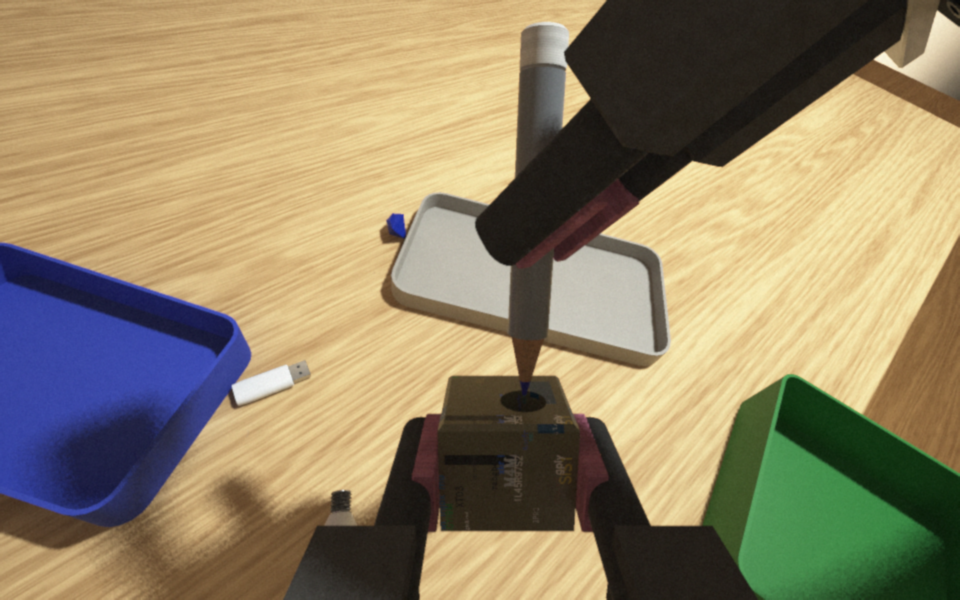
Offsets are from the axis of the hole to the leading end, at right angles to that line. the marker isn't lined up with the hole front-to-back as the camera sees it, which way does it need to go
forward, toward the camera

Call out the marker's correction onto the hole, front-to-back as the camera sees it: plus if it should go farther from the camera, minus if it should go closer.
-4.6 mm

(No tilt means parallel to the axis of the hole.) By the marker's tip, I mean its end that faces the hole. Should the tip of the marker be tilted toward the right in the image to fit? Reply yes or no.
yes

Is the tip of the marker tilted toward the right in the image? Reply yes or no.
no
